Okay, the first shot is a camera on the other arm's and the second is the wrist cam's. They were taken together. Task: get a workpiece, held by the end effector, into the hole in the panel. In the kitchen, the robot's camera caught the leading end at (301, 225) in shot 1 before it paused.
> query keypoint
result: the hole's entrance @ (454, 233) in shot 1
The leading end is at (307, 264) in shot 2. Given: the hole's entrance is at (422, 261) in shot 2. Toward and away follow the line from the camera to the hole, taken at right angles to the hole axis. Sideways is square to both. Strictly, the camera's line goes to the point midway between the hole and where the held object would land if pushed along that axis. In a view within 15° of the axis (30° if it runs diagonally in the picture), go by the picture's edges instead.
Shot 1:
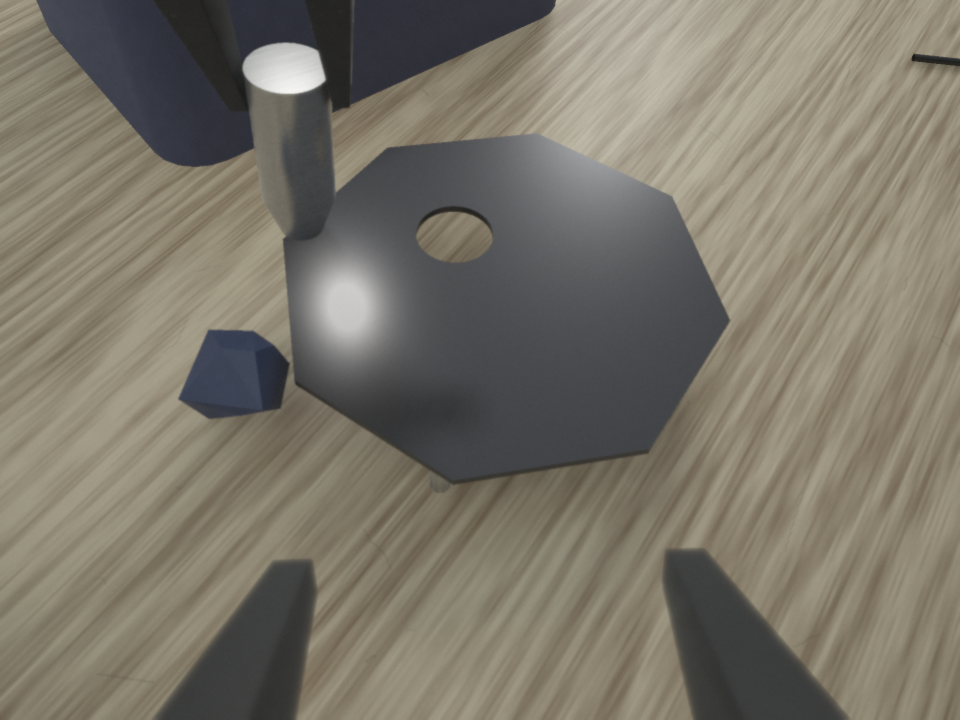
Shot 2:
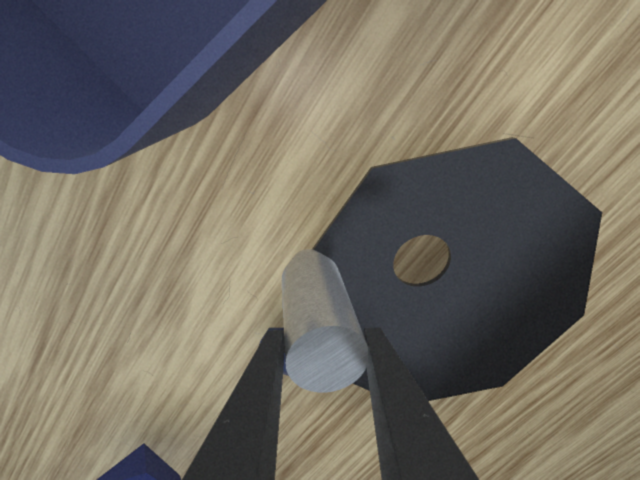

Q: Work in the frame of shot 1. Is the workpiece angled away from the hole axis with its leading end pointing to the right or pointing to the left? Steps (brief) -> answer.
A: Leading end at (301, 225)
30 mm back along its center line: (293, 135)
If it were straight, that would be at (285, 137)
The difference has a component of 8.0 px to the right
At about 4.21 px/mm, that's 8.0 / 4.21 = 1.9 mm
Its rear end leans asin(1.9 / 30) = 4° that way, so its leading end points to the left
=> left
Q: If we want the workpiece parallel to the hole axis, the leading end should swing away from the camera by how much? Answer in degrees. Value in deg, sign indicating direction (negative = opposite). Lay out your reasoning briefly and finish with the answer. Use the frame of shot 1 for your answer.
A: If it were straight, the workpiece would be seen about 45° from end-on
It's seen about 46° from end-on
Its rear end leans 46 - 45 = 1° further from the camera, so its leading end points nearer to the camera
=> 1
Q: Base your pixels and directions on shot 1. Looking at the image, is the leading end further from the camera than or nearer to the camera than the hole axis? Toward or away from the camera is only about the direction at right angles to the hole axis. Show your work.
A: Shot 1: leading end at (301, 225), hole at (454, 233)
Shot 2: leading end at (307, 264), hole at (422, 261)
Let g be the gap along the axis, d the offset away from shot 1's camera, and s the offset to the right in shot 1
s ≈ -41.2 mm
In shot 1 it looks 0.8 mm out along the axis: 0.69 g + 0.72 d + 0.1 s = 0.8
In shot 2 it looks -20.7 mm out along the axis: 0.57 g - 0.72 d + 0.4 s = -20.7
Solving: g = 0.6 mm, d = 6.3 mm
=> further
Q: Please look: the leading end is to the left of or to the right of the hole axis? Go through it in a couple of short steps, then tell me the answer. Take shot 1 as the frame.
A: Leading end at (301, 225), hole at (454, 233)
Gap along the axis ≈ 0.6 mm
Pushed straight in, it lands at (302, 226)
Its miss has a component of 151.5 px to the left
Scale that way ≈ 3.68 px/mm
Offset = 151.5 / 3.68 = 41.2 mm
=> left
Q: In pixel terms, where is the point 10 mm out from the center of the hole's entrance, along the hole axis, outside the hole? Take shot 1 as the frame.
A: (455, 207)
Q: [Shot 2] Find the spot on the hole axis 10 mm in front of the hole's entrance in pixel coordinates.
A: (432, 275)
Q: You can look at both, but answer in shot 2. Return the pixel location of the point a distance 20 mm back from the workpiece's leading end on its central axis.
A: (313, 294)
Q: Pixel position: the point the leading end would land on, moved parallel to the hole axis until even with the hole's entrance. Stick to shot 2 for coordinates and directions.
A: (307, 263)
